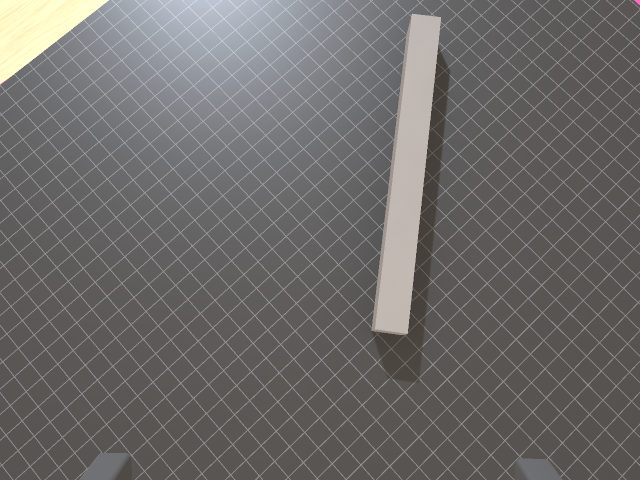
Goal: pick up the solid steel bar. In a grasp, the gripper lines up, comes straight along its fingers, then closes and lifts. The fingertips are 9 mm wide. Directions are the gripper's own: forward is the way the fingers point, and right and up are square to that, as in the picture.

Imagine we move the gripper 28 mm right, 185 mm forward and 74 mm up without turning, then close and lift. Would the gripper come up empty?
No.

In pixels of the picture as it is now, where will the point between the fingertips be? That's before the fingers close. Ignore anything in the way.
(375, 170)

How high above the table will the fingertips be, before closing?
7 mm
